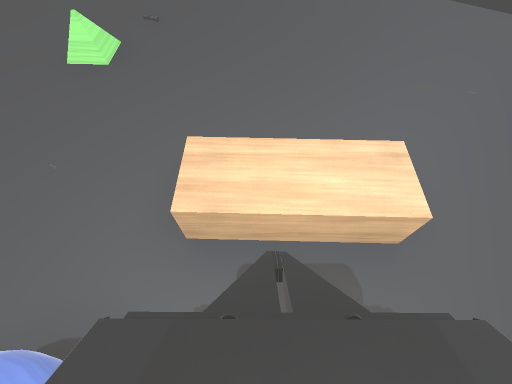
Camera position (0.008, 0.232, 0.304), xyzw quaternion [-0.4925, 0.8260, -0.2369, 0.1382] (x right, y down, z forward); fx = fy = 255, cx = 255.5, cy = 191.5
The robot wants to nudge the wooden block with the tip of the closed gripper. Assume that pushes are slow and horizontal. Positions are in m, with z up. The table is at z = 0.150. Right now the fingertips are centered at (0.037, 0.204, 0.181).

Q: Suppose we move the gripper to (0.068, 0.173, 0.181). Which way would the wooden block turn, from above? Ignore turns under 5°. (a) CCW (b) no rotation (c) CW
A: b
